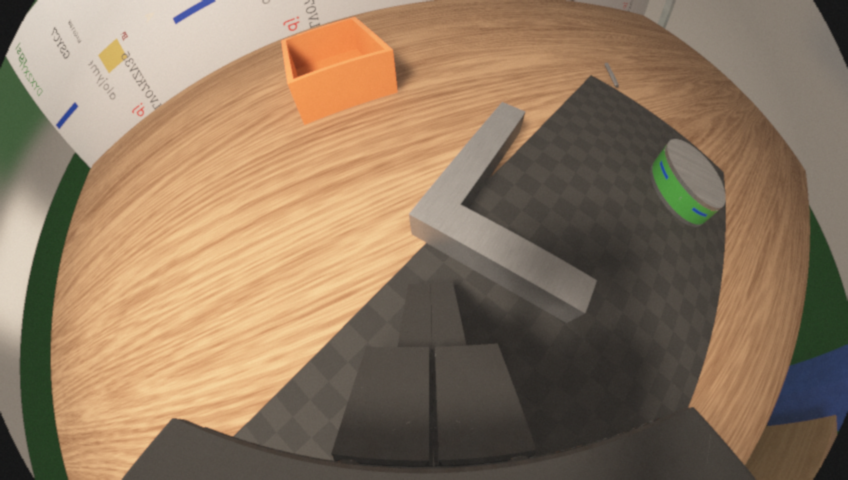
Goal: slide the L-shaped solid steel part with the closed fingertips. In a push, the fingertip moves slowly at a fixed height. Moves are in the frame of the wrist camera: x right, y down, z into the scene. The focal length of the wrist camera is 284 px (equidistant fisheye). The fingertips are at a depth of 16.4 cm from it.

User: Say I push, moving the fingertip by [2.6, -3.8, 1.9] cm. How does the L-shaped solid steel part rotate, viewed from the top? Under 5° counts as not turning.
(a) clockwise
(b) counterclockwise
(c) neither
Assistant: c
